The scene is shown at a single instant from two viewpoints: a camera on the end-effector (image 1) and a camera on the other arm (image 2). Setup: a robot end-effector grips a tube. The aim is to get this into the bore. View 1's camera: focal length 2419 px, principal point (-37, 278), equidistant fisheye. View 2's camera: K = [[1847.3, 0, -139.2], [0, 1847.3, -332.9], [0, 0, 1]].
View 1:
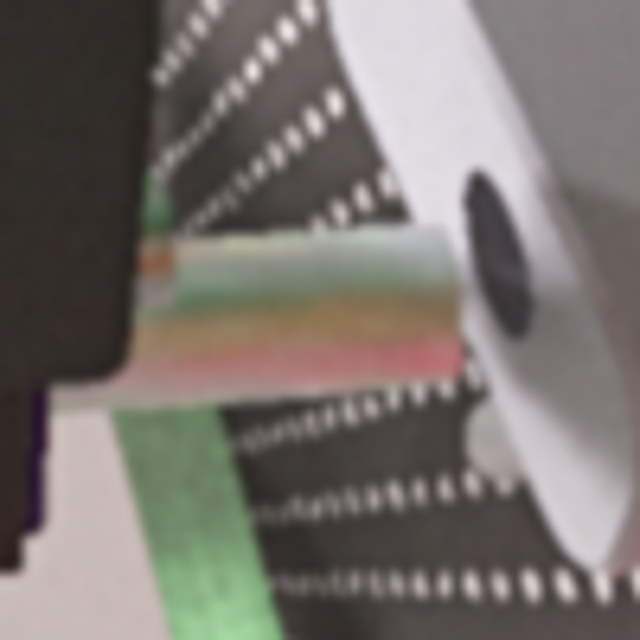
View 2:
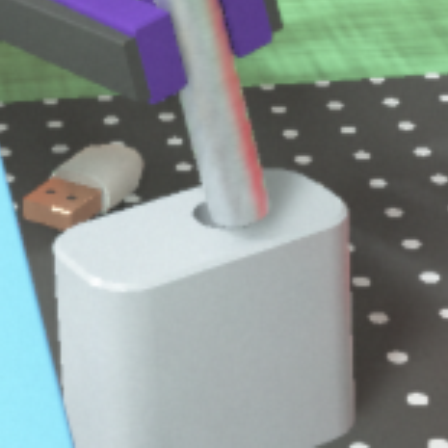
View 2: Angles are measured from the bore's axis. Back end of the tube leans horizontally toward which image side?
Left

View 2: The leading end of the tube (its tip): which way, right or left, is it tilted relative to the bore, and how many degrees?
Right, 10°

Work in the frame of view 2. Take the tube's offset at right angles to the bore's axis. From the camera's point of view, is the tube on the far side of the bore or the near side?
The near side

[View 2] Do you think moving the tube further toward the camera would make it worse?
Yes

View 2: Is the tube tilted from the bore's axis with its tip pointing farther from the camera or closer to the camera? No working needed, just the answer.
Farther
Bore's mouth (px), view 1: (496, 254)
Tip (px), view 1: (445, 303)
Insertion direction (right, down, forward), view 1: [0.96, -0.25, 0.10]
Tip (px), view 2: (240, 209)
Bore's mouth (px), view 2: (225, 213)
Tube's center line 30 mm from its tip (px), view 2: (198, 46)
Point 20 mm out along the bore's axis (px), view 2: (219, 101)
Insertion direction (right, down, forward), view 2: [0.08, 0.98, 0.19]
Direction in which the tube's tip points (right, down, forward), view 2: [0.27, 0.94, 0.22]
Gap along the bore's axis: 0.003 m
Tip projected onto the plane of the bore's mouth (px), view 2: (240, 225)
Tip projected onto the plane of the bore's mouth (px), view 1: (485, 292)
